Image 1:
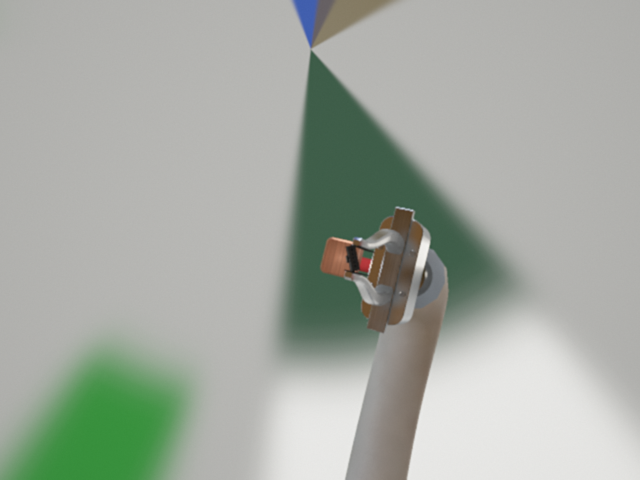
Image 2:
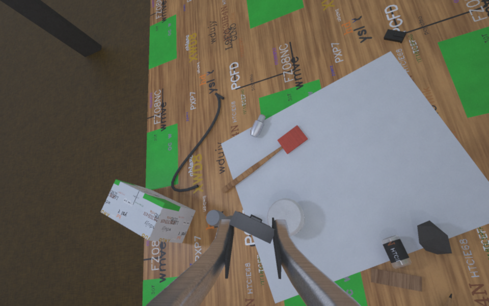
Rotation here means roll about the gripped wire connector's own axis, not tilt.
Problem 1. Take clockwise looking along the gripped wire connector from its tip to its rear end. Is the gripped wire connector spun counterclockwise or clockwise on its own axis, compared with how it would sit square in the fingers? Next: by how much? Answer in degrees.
Counterclockwise, 25°
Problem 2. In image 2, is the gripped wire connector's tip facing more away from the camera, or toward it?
Away
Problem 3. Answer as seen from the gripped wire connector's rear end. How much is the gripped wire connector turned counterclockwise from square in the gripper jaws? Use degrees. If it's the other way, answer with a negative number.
-25
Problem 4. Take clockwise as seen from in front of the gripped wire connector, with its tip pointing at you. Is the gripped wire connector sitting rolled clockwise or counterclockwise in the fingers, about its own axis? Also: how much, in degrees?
Counterclockwise, 25°
